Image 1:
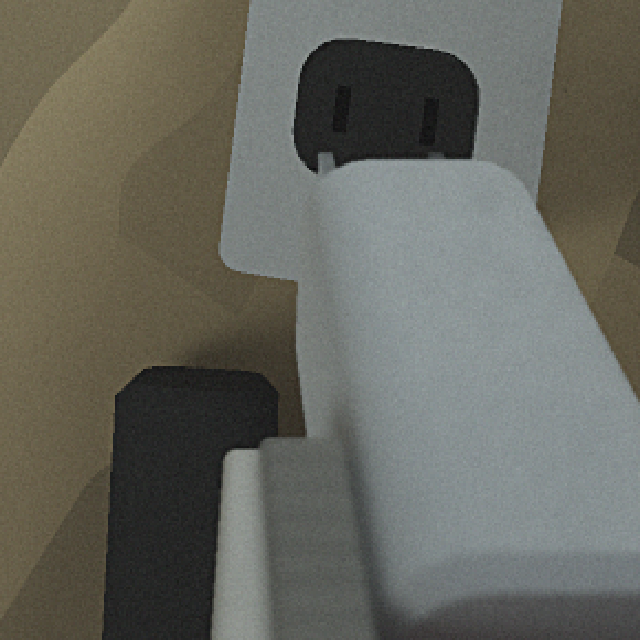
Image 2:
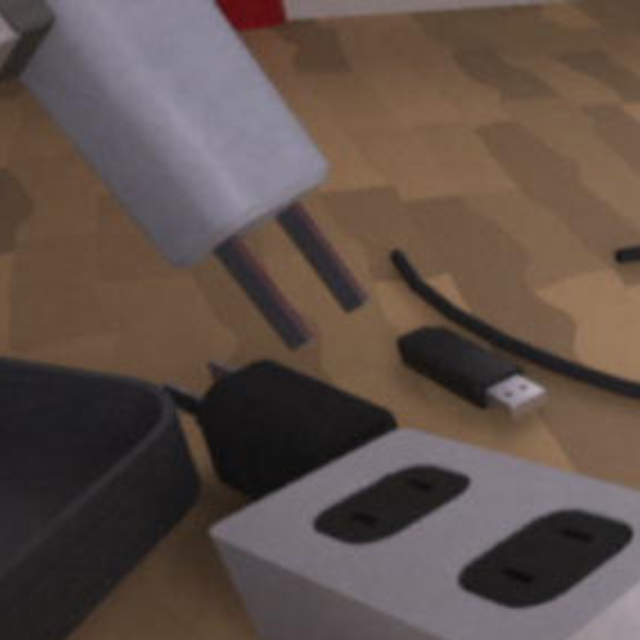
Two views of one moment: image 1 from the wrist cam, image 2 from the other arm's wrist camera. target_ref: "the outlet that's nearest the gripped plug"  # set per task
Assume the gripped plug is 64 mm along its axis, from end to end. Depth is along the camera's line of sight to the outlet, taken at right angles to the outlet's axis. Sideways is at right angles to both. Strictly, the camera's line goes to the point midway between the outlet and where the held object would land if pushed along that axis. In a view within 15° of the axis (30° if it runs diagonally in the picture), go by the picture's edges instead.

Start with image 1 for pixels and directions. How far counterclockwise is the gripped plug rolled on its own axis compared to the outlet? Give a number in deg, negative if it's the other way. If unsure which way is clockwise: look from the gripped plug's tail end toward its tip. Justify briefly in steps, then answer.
Across its tip, its midline runs from x=317, y=175 to x=439, y=175
Matched to the outlet, that would run from x=318, y=169 to x=438, y=180
So it's rolled about 6° counterclockwise
Answer: 6
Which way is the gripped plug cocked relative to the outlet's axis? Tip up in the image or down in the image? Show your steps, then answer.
Tip at x=378, y=175
50 mm back along its center line: x=488, y=543
If it were straight, that would be at x=406, y=312
The difference has a component of 247.3 px down in the image
At about 14.02 px/mm, that's 247.3 / 14.02 = 17.6 mm
Its tail end leans asin(17.6 / 50) = 21° that way, so its tip points up in the image
Answer: Up
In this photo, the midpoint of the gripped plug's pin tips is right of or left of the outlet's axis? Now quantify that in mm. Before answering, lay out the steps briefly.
Tip at x=378, y=175, outlet at x=385, y=115
Gap along the axis ≈ 32.1 mm
Pushed straight in, it lands at x=370, y=132
Its miss has a component of 15.1 px left
Scale that way ≈ 6.96 px/mm
Offset = 15.1 / 6.96 = 2.2 mm
Answer: 2.2 mm left
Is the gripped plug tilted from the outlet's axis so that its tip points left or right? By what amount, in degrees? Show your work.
Tip at x=378, y=175
50 mm back along its center line: x=488, y=543
If it were straight, that would be at x=406, y=312
The difference has a component of 87.3 px right
At about 14.25 px/mm, that's 87.3 / 14.25 = 6.1 mm
Its tail end leans asin(6.1 / 50) = 7° that way, so its tip points left
Answer: 7 degrees left
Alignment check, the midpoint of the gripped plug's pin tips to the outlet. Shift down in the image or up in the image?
Up
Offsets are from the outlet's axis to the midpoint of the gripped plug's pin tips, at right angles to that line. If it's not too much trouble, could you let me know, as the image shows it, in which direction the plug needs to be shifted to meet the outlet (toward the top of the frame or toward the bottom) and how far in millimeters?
Toward the top of the frame, 2.5 mm
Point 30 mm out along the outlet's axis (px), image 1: x=396, y=151
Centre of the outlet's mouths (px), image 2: x=392, y=501
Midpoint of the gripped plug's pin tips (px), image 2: x=331, y=326
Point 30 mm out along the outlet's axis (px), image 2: x=336, y=344
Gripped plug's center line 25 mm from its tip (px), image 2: x=227, y=188
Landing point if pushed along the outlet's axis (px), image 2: x=391, y=493
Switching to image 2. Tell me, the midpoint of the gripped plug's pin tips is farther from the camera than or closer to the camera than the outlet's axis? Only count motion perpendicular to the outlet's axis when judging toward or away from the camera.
Farther
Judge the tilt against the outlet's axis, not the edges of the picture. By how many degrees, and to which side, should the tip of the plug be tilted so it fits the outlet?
18° to the left
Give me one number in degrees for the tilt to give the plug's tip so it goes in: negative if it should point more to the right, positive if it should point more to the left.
+18°
